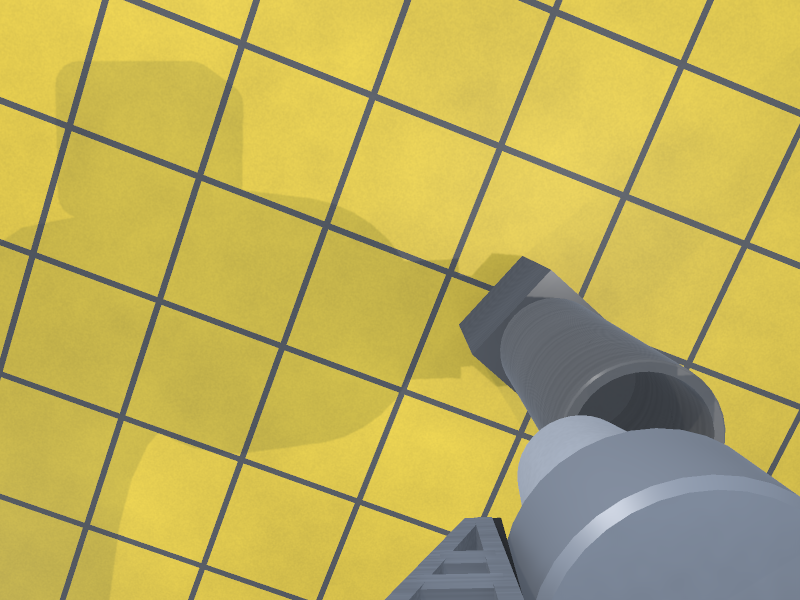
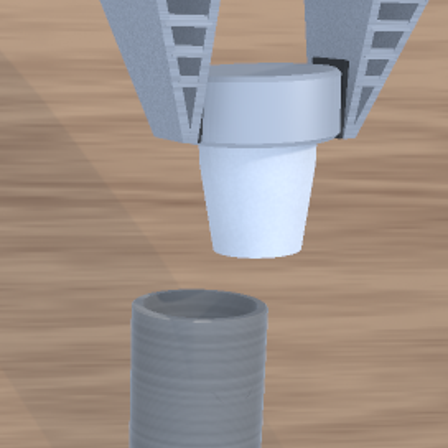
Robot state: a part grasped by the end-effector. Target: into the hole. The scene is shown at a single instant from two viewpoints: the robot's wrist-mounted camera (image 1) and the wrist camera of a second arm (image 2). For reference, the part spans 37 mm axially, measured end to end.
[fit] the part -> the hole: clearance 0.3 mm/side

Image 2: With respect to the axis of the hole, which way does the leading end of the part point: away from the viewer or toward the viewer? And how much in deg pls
1° away
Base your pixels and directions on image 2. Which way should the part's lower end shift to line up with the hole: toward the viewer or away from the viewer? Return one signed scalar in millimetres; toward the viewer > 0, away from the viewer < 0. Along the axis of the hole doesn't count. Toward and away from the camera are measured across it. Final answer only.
8.2
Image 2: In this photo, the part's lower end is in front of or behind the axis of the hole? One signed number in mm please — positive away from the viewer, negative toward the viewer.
8.2
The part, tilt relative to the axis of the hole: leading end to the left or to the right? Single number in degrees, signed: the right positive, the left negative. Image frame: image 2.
2
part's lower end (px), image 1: (576, 472)
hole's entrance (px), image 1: (642, 440)
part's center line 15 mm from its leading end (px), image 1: (614, 523)
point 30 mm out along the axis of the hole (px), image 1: (736, 535)
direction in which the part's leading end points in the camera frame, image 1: [-0.05, -0.17, 0.98]
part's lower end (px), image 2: (257, 248)
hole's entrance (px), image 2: (199, 304)
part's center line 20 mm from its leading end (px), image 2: (257, 153)
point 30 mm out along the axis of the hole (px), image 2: (204, 159)
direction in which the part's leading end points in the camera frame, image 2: [0.03, 0.94, 0.34]
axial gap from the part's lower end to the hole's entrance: 10.6 mm
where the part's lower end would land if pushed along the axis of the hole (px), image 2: (254, 297)
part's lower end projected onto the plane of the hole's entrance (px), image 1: (559, 445)
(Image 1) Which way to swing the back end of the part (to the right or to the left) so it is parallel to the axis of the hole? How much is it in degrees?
3° left
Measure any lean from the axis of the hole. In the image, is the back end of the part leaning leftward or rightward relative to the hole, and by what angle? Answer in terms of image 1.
Rightward, 3°
